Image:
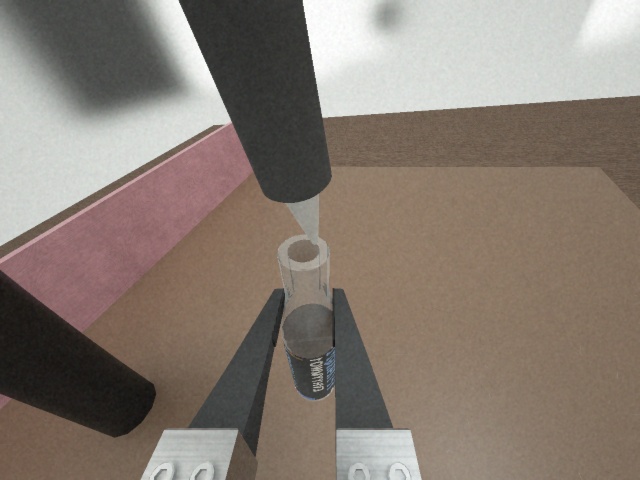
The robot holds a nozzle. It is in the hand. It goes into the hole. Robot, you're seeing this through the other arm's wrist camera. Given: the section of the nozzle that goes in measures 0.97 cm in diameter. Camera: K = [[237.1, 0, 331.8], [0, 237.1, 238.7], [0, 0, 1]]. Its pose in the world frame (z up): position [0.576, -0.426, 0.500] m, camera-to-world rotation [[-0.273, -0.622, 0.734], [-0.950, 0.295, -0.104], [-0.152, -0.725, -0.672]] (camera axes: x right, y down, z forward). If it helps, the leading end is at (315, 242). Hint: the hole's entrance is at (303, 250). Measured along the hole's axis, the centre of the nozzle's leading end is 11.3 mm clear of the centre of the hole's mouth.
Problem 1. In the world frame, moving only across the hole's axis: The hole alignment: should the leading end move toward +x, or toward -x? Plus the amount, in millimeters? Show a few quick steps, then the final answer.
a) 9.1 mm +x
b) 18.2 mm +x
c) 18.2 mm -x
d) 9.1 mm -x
Move to the right ≈ -3.8 mm, along [-0.15, -0.97, -0.17]
Move further from the camera ≈ 8.6 mm, along [0.99, -0.15, 0.00]
x: -3.8 × -0.15 + 8.6 × 0.99 = 9.1 mm
Answer: a

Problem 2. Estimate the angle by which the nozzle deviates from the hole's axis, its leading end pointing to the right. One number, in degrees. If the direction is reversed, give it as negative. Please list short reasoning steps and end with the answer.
Leading end at (315, 242)
30 mm back along its center line: (284, 139)
If it were straight, that would be at (310, 132)
The difference has a component of 25.7 px to the left
At about 5.11 px/mm, that's 25.7 / 5.11 = 5.0 mm
Its back end leans asin(5.0 / 30) = 10° that way, so its leading end points to the right
Answer: 10

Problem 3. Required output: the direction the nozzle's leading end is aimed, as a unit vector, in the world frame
[0.08, -0.01, -1.00]

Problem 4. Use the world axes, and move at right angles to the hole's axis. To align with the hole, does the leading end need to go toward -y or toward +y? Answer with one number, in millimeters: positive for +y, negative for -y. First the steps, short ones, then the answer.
Move to the right ≈ -3.8 mm, along [-0.15, -0.97, -0.17]
Move further from the camera ≈ 8.6 mm, along [0.99, -0.15, 0.00]
y: -3.8 × -0.97 + 8.6 × -0.15 = 2.4 mm
Answer: 2.4

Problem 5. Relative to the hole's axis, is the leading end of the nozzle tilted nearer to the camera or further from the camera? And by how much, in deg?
5° further

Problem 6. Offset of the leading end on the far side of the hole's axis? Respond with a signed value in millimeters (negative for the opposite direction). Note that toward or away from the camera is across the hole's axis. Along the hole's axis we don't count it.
-8.6

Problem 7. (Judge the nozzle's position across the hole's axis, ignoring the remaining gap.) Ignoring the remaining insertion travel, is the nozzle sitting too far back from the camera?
No.
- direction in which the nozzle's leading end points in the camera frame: [0.14, 0.67, 0.73]
